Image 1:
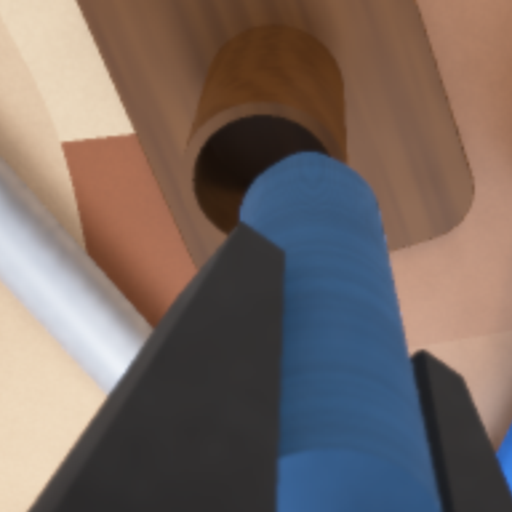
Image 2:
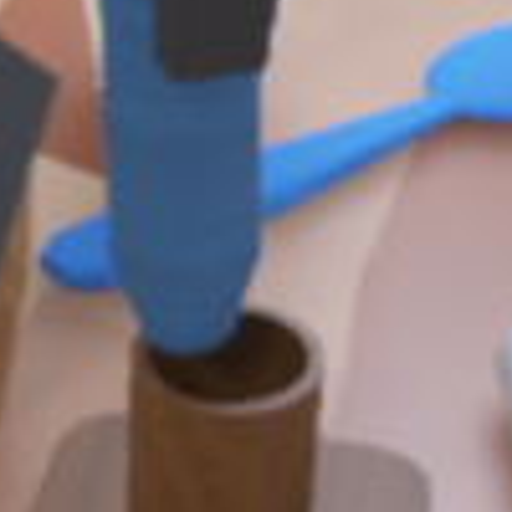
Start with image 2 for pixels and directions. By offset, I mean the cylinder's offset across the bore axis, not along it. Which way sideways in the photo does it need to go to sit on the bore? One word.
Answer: right

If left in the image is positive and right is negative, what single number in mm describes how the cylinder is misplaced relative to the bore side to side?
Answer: +4.6 mm

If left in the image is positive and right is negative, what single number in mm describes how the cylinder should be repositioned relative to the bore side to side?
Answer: -4.6 mm

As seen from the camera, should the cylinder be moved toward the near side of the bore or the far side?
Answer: near

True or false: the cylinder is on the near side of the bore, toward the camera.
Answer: False

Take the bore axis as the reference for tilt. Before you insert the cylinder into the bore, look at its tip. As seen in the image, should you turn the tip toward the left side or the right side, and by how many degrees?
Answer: The left side, 2.9 degrees
